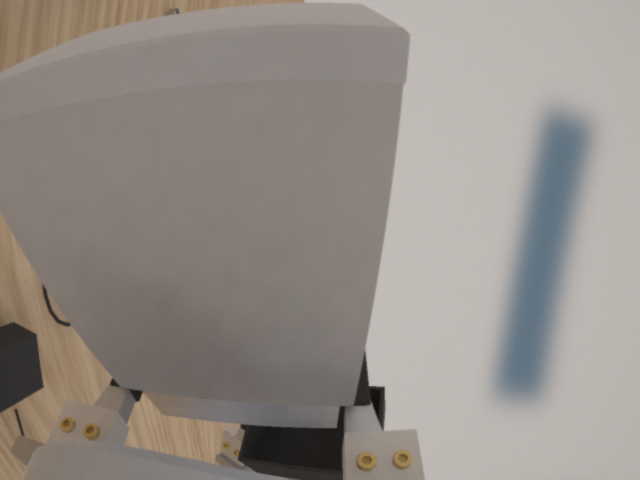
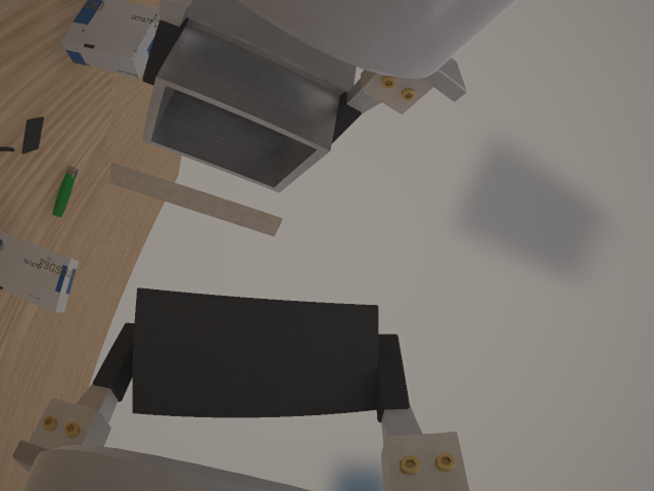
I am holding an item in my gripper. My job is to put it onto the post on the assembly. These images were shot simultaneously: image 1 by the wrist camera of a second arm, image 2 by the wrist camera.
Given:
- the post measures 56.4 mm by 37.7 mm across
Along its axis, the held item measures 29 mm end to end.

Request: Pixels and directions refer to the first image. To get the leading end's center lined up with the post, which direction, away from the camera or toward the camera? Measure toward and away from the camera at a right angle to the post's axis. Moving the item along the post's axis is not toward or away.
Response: away
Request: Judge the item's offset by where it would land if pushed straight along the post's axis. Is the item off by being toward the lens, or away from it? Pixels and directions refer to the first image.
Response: Toward the lens, 4.5 mm.
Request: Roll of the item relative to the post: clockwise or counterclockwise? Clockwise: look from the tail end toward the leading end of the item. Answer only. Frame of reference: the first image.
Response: counterclockwise
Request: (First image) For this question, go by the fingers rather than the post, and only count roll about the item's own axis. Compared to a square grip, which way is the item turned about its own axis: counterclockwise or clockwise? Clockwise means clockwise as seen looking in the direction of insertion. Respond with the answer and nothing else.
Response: clockwise
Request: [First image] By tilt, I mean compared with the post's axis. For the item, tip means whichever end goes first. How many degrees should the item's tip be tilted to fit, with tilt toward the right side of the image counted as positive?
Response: 10°
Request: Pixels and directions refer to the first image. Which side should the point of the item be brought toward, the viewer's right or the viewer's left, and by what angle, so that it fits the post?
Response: The viewer's right, 10°
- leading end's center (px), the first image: (312, 425)
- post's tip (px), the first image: (252, 373)
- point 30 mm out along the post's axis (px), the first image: (263, 407)
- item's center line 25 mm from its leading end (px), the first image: (321, 440)
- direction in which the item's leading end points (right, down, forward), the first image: [-0.18, -0.73, -0.66]
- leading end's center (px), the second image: (249, 304)
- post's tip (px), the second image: (227, 143)
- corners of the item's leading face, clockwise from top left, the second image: (137, 287), (378, 304), (318, 313), (149, 301)
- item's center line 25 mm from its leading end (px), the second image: (246, 389)
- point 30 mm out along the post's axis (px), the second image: (201, 227)
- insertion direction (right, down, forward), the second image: [0.15, -0.93, 0.34]
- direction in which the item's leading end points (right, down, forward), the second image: [0.02, -0.97, 0.24]
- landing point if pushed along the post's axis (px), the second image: (280, 164)
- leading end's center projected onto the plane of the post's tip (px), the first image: (310, 376)
